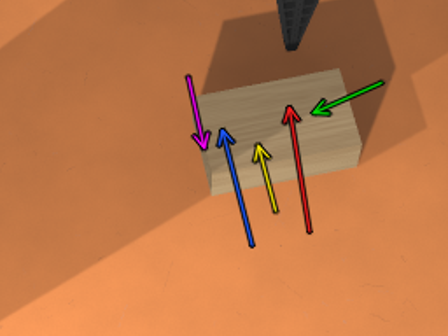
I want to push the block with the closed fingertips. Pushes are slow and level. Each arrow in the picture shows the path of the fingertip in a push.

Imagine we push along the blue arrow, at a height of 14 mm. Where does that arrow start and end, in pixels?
From (252, 245) to (222, 130)

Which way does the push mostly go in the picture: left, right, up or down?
up

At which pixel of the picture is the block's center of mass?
(275, 132)

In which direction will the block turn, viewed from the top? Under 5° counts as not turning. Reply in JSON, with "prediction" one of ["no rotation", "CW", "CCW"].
{"prediction": "CW"}
